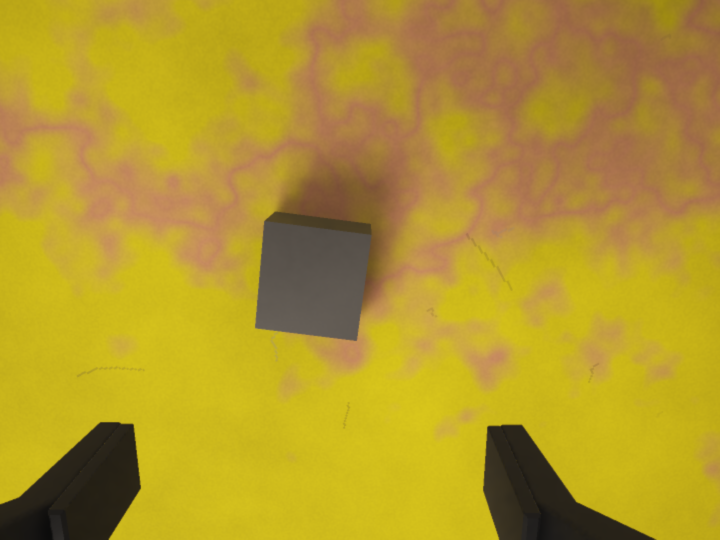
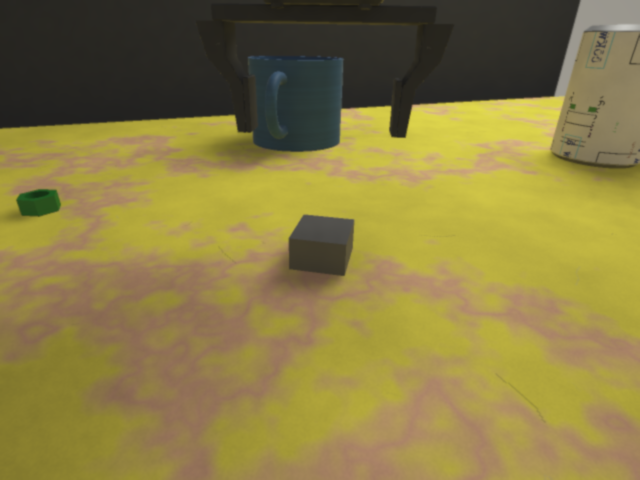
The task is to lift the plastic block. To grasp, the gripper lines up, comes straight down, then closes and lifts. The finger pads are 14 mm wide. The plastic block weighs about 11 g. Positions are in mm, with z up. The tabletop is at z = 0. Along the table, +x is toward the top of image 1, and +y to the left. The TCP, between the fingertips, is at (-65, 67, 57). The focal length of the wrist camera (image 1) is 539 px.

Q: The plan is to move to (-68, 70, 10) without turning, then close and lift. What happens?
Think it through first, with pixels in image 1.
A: Open fingertips: (200, 365) and (438, 366)
Their height above the table: 10 mm
Way in: clear.
Between the pads: nothing. They close 3 mm to the side of it.
Answer: The fingers miss it, and close on air.

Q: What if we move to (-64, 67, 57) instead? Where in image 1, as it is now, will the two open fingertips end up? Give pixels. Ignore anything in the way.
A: (138, 451) and (484, 453)

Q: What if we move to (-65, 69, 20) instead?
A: (190, 371) and (446, 372)

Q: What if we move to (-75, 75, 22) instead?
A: (168, 409) and (424, 411)

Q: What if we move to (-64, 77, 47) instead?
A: (110, 423) and (428, 425)

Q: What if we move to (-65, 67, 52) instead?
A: (147, 442) and (479, 444)

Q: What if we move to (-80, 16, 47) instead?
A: (407, 492) and (715, 494)
